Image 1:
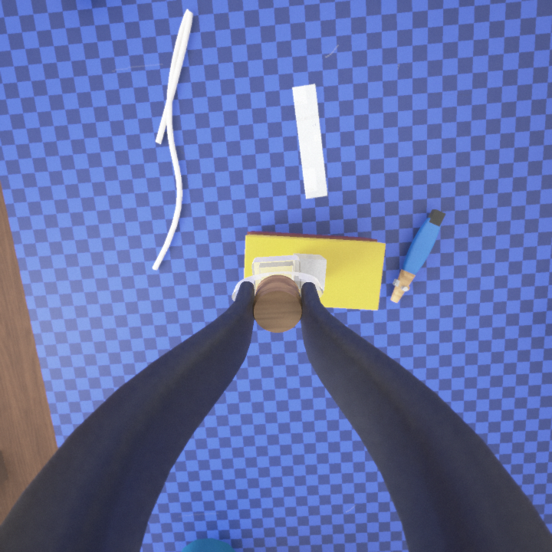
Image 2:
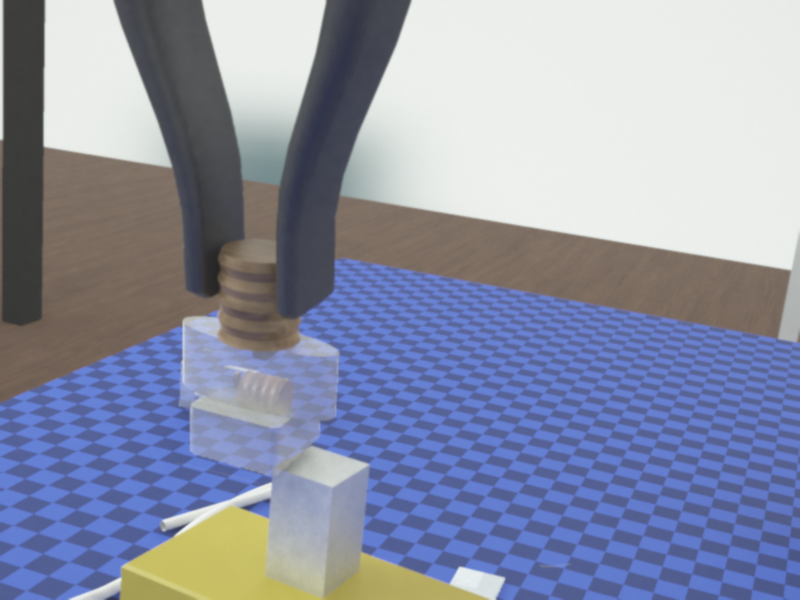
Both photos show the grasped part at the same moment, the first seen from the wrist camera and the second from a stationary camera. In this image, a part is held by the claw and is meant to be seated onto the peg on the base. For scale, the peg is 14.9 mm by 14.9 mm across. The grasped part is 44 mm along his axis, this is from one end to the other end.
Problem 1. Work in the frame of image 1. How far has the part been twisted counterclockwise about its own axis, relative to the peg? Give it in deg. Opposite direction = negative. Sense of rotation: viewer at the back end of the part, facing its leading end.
7
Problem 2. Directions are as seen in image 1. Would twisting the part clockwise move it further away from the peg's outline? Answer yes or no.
No
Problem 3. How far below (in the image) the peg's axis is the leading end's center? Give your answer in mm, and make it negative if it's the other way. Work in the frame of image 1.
1.4
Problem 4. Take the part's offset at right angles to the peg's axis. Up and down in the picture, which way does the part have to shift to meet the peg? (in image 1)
Up
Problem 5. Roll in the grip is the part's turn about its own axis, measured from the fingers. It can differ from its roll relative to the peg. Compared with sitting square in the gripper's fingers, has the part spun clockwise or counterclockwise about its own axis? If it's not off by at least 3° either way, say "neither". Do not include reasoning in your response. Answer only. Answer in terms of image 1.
Counterclockwise
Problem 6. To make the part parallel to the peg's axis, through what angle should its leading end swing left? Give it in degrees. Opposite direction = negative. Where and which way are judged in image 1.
-1
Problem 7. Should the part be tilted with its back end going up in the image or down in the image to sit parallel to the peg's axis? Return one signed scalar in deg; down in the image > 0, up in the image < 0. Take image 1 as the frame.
-5
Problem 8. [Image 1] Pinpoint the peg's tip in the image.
[309, 274]
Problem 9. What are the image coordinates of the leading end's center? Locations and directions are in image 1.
[277, 277]
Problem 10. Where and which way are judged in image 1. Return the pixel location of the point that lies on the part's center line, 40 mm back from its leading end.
[277, 307]
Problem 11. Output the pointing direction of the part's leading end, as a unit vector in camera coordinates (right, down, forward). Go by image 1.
[0.00, -0.26, 0.97]
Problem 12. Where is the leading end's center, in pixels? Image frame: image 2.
[256, 444]
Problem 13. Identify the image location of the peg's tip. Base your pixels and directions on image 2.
[321, 465]
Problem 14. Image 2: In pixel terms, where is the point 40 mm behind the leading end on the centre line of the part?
[260, 270]
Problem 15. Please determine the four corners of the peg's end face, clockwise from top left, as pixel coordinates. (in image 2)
[272, 467], [311, 446], [369, 464], [332, 487]
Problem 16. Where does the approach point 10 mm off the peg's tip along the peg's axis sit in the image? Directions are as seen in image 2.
[325, 422]
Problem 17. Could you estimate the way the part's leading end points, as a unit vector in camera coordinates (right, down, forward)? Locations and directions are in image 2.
[-0.07, 0.94, 0.35]
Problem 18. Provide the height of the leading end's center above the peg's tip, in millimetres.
1.2 mm
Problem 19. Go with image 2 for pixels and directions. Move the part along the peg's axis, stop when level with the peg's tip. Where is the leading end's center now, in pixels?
[256, 449]
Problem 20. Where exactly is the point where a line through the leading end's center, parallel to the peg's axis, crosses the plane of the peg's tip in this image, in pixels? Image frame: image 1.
[277, 277]
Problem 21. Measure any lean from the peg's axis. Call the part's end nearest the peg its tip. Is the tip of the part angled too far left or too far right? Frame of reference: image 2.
Too far right
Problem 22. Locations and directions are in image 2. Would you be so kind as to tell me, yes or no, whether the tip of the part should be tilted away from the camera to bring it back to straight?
No
